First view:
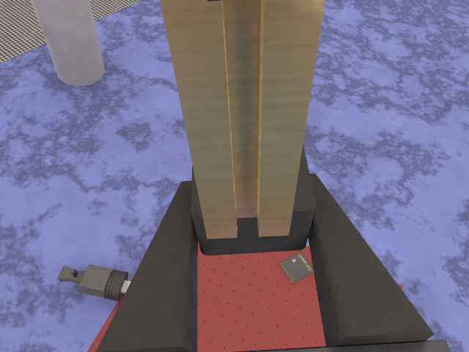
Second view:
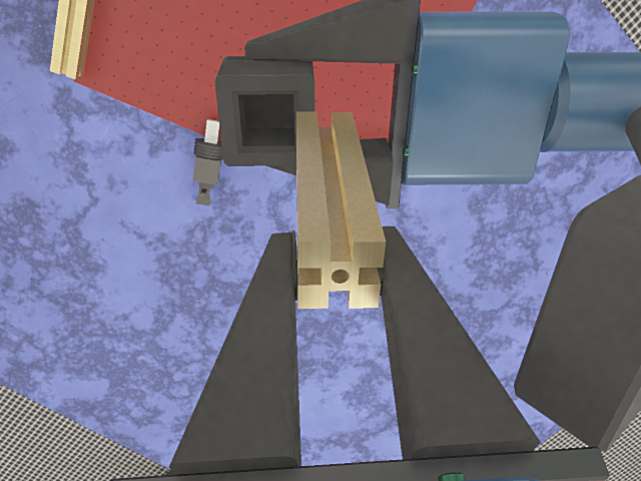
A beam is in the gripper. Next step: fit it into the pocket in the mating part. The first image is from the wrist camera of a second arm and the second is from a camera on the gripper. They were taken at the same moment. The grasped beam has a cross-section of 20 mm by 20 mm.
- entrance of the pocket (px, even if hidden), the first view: (249, 164)
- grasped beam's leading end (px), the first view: (246, 203)
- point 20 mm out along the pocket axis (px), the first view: (249, 117)
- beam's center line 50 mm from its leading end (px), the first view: (241, 24)
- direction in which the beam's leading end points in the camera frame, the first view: [0.04, 0.61, 0.79]
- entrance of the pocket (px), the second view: (267, 122)
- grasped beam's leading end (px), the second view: (323, 138)
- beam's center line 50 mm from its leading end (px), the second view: (331, 207)
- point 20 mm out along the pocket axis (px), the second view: (264, 144)
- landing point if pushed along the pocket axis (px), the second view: (322, 128)
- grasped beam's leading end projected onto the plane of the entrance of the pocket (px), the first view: (246, 222)

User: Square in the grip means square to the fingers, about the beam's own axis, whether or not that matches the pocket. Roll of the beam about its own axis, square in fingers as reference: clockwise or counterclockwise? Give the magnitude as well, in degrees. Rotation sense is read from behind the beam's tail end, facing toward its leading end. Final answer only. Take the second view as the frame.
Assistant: clockwise, 4°

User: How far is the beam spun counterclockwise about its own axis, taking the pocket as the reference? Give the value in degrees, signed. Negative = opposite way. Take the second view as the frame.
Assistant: -1

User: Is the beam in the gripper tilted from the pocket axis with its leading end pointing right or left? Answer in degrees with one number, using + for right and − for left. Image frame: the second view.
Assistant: 0

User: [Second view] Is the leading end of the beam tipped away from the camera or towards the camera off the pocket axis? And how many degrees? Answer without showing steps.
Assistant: 0°
